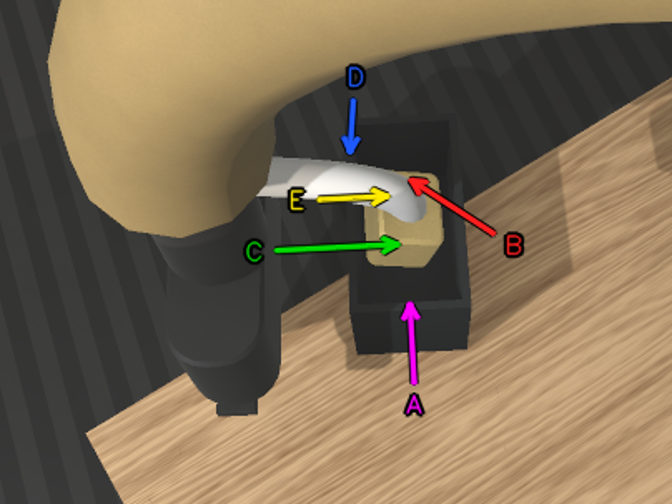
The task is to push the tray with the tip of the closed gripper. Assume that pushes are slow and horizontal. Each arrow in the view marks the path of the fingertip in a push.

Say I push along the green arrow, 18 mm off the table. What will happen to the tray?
It slides along with almost no turn.
